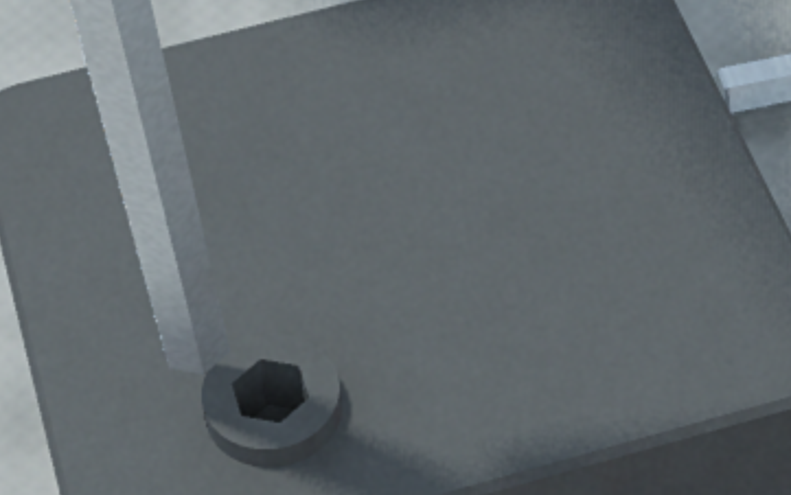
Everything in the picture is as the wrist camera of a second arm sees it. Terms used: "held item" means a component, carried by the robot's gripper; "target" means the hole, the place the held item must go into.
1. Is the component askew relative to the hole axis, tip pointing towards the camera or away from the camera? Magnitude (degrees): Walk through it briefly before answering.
If it were straight, the component would be seen about 35° from end-on
It's seen about 35° from end-on
Its top leans 35 - 35 = 0°
Final answer: 0°
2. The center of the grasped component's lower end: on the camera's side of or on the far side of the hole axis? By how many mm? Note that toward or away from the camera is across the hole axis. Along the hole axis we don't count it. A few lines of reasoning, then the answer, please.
Tip at (196,348), hole at (270,390)
Gap along the axis ≈ 5.3 mm
Pushed straight in, it lands at (204,384)
Its miss has a component of 19.2 px away from the camera
Scale that way ≈ 9.86 px/mm
Offset = 19.2 / 9.86 = 1.9 mm
Final answer: far side, 1.9 mm
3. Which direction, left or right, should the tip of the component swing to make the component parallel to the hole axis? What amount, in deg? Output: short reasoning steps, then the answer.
Tip at (196,348)
30 mm back along its center line: (137,110)
If it were straight, that would be at (143,108)
The difference has a component of 6.7 px left
At about 14.18 px/mm, that's 6.7 / 14.18 = 0.5 mm
Its top leans asin(0.5 / 30) = 1° that way, so its tip points right
Final answer: left, 1°
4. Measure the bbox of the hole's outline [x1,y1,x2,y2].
[232, 359, 308, 422]
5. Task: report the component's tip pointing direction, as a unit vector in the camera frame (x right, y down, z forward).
[0.05, 0.57, 0.82]
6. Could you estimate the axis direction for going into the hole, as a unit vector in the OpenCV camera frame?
[0.04, 0.57, 0.82]
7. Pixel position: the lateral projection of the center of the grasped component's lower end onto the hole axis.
(263,354)
